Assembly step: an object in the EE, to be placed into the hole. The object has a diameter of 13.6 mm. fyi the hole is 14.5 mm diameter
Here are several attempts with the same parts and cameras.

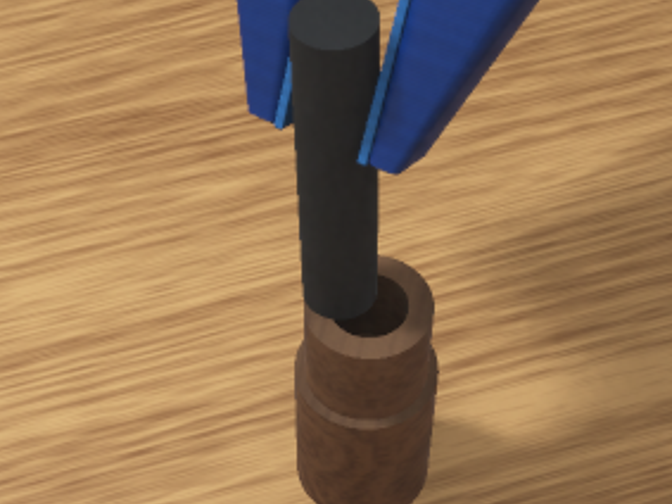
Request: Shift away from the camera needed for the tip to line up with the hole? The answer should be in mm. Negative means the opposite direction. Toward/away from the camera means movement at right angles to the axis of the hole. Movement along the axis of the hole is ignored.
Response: -3
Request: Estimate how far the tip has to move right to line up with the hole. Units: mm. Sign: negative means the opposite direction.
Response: 5
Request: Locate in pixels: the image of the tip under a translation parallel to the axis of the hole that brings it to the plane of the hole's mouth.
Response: (339, 291)

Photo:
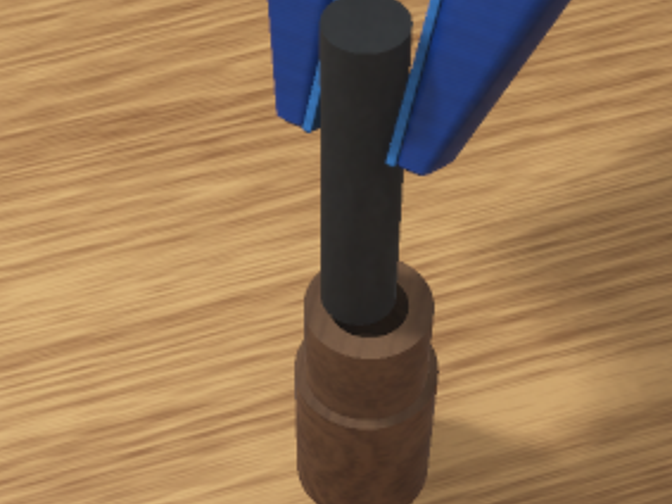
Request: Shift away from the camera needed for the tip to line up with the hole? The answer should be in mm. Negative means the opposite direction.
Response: -1
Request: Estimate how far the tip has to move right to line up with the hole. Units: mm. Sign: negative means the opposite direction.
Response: 2
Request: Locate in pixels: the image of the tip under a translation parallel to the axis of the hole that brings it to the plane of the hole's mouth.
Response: (358, 299)

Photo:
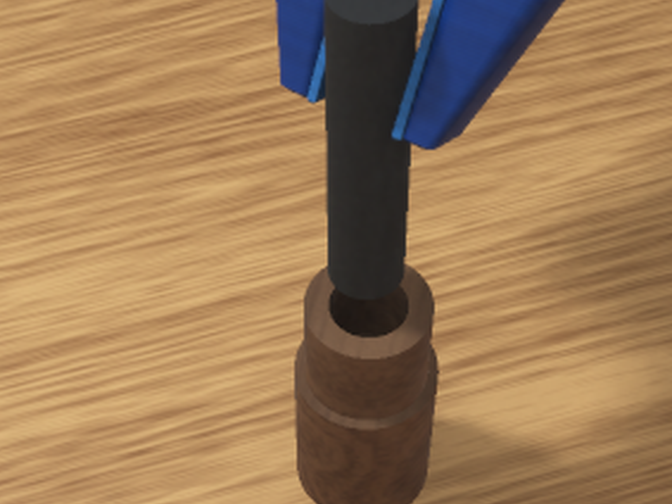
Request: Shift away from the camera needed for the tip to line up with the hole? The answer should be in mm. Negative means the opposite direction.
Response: -2
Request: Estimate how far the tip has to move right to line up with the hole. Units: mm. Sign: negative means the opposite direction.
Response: 1
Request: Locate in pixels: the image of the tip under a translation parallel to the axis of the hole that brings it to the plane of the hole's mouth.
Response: (365, 294)

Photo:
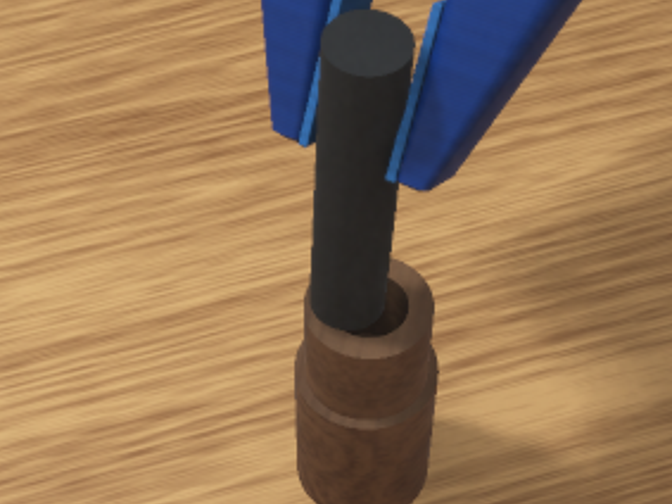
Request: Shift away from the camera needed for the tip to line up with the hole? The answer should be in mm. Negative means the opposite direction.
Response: 1
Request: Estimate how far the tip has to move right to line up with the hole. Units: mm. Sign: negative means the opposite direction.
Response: 4
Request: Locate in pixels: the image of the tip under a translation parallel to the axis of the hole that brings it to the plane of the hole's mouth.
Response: (347, 307)

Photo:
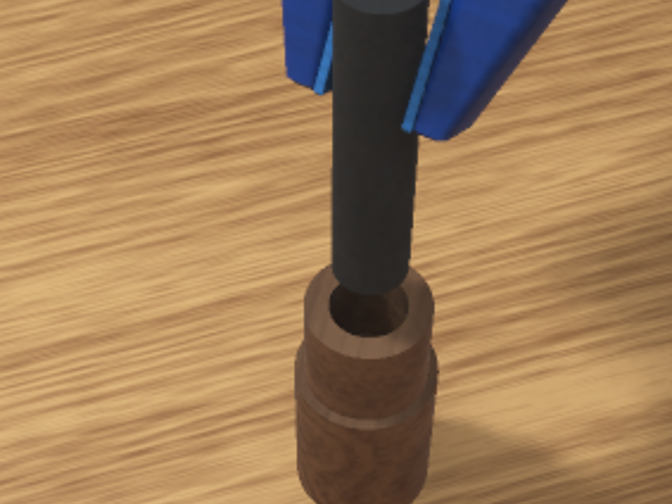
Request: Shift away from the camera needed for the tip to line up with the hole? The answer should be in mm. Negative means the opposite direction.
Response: 0
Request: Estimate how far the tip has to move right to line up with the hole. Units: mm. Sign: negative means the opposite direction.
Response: 0
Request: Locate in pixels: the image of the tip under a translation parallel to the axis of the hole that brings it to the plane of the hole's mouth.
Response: (368, 305)

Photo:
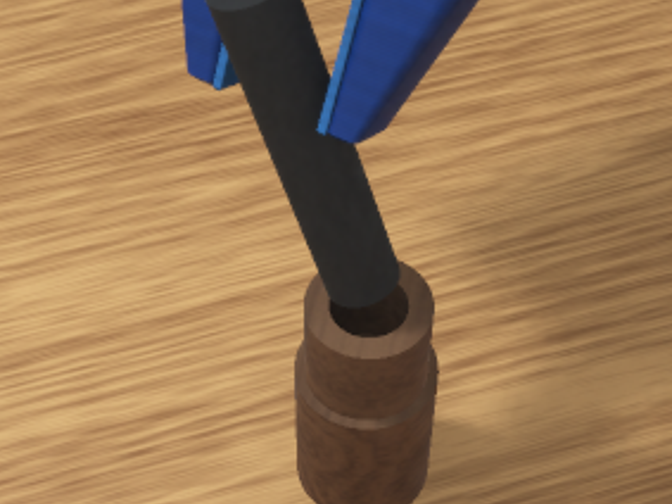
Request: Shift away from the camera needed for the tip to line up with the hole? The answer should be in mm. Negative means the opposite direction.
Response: -1
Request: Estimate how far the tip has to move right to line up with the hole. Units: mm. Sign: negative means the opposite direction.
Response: 1
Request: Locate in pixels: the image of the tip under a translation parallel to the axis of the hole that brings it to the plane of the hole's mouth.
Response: (362, 300)

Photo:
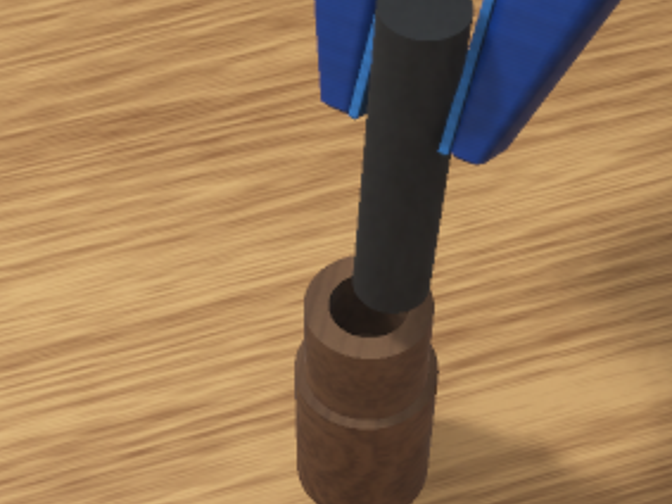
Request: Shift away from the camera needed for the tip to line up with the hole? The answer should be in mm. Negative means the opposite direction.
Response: 2
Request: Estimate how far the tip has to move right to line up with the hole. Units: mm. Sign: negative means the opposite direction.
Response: -4
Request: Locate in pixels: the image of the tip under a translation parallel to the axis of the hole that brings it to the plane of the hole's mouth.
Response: (389, 313)

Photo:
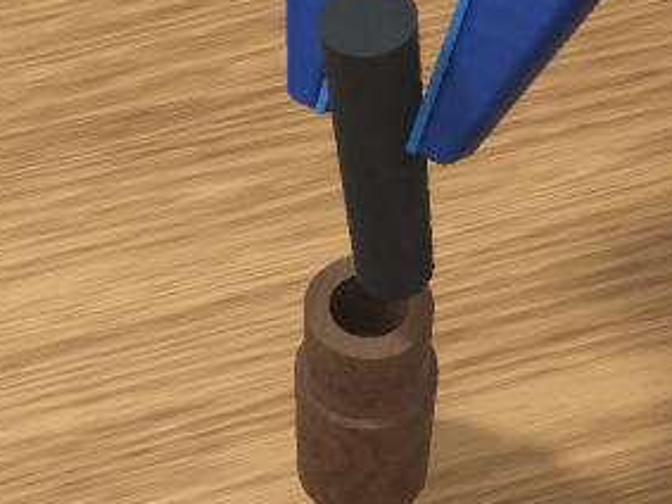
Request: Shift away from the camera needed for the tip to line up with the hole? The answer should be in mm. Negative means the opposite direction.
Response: 1
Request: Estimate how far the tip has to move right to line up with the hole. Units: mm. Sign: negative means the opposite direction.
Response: -4
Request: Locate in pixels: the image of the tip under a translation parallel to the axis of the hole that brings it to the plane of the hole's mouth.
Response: (391, 311)
